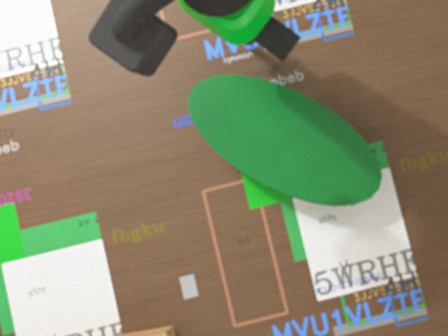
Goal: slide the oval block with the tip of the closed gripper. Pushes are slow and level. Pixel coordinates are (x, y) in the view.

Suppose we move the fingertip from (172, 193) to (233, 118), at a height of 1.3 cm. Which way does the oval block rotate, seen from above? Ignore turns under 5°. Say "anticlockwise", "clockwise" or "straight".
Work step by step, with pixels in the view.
In the view, it goes mostly up.
The center of mass is at (285, 141).
The push's line passes left of the center of mass.
Pushing up, left of the center of mass, turns it clockwise.
Answer: clockwise
